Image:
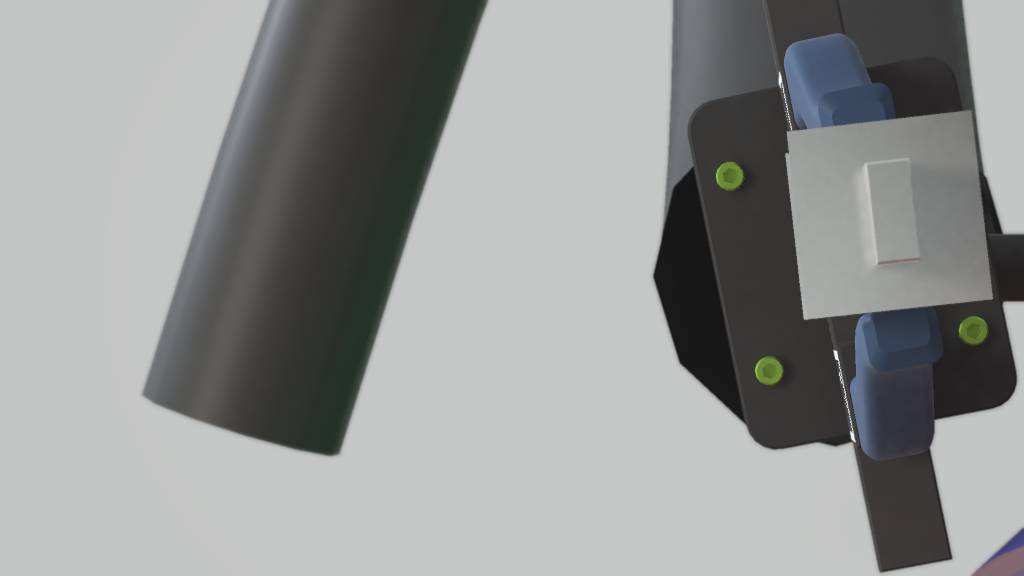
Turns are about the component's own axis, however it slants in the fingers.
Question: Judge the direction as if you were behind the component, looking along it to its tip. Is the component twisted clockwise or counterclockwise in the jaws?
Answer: Counterclockwise
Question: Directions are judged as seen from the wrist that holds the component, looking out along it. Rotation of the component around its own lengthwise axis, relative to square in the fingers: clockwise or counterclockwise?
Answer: Counterclockwise
